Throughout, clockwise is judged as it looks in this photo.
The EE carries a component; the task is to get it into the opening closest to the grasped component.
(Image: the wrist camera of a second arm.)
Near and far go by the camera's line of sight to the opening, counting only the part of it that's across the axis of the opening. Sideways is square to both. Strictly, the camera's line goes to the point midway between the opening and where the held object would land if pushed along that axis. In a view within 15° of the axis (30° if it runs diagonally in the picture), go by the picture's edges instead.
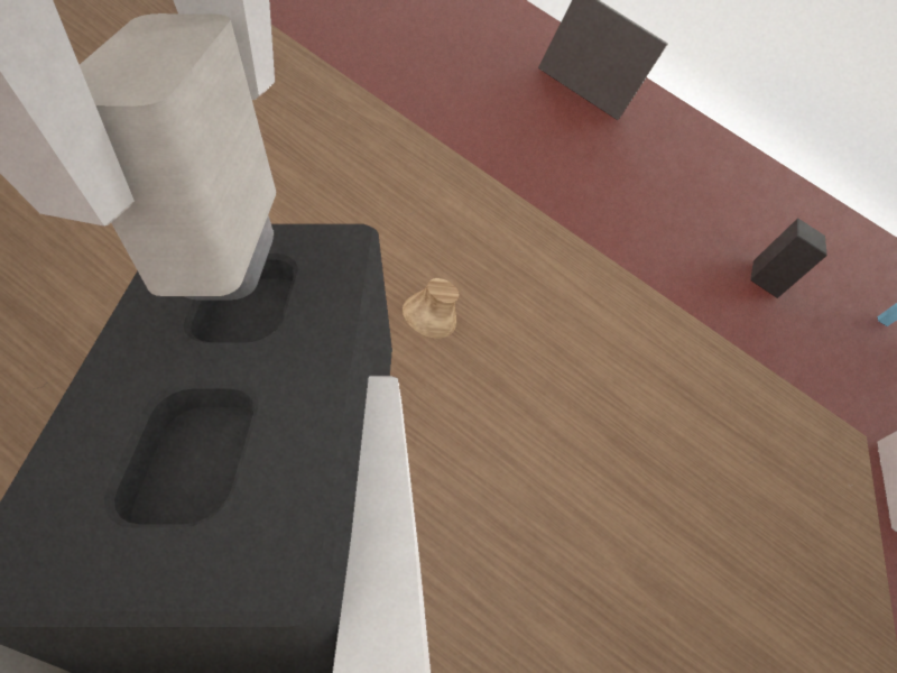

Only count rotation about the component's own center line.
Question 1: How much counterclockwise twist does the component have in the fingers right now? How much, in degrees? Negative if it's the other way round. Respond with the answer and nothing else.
+15
